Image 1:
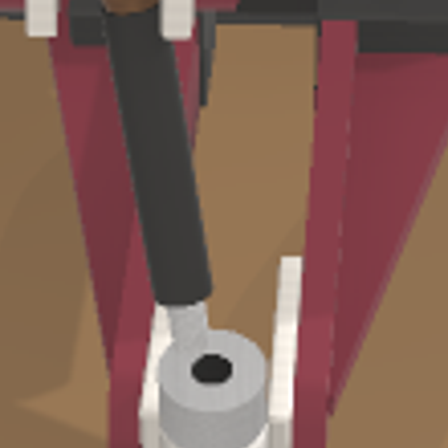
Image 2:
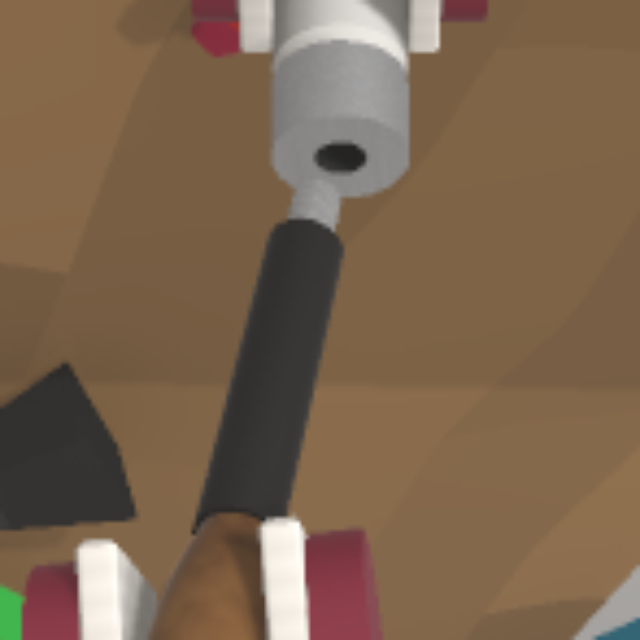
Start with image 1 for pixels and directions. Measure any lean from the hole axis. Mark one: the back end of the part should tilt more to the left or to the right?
right

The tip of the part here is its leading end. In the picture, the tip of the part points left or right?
right

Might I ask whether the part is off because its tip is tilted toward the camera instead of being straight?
Yes

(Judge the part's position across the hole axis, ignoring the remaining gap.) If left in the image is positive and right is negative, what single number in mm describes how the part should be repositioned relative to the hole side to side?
-1.8 mm

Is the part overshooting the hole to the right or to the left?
left
